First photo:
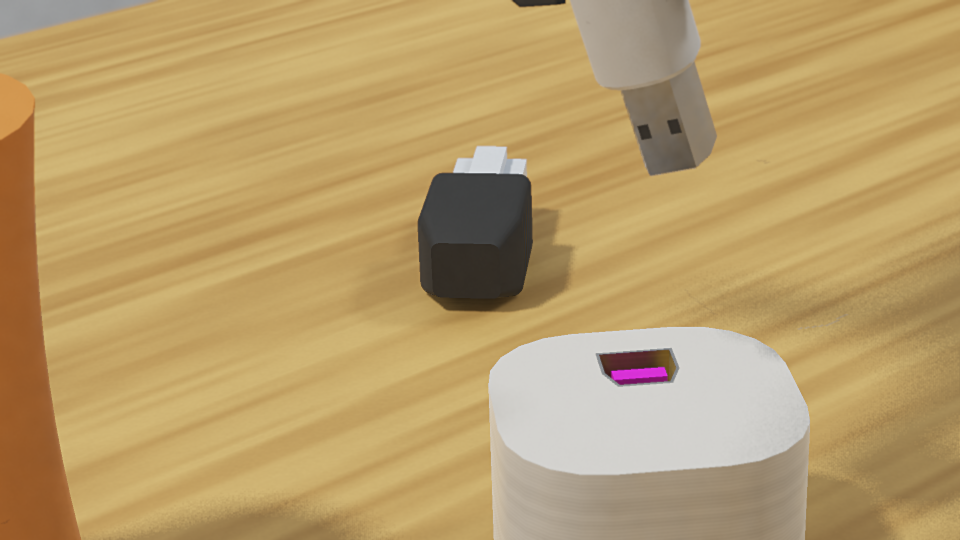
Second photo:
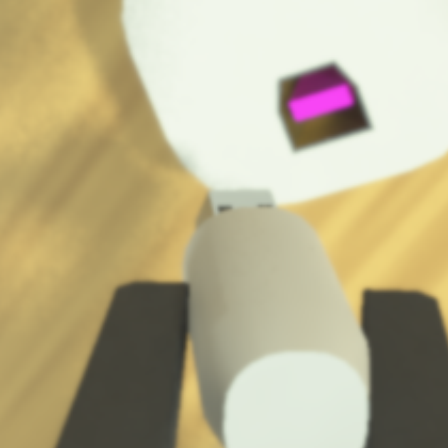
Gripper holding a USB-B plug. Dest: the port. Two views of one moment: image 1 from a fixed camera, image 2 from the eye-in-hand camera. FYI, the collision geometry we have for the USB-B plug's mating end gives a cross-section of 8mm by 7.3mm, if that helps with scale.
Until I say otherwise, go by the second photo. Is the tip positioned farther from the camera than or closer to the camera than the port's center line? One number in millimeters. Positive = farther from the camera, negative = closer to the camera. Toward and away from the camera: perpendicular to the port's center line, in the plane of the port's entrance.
3.5
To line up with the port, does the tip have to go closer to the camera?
Yes
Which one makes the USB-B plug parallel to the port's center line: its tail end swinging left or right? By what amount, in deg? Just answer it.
Left, 13°
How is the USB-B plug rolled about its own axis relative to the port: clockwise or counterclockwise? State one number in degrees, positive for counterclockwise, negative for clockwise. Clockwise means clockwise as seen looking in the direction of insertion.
-22
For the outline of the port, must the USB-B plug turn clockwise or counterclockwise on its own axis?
Counterclockwise
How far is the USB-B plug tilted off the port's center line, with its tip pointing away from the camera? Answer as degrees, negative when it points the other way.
11
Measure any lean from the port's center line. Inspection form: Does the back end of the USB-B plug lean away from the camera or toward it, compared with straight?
The back end leans 11° toward the camera.
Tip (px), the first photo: (679, 158)
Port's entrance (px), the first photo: (639, 367)
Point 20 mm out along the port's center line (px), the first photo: (639, 215)
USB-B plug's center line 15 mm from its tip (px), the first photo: (642, 41)
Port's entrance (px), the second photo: (319, 105)
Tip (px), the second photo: (238, 226)
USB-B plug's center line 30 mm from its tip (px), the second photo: (280, 366)
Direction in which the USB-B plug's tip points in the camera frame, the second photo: [-0.04, -0.34, 0.94]
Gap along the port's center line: 26.5 mm
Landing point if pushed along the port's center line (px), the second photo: (281, 124)
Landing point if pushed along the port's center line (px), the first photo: (676, 362)
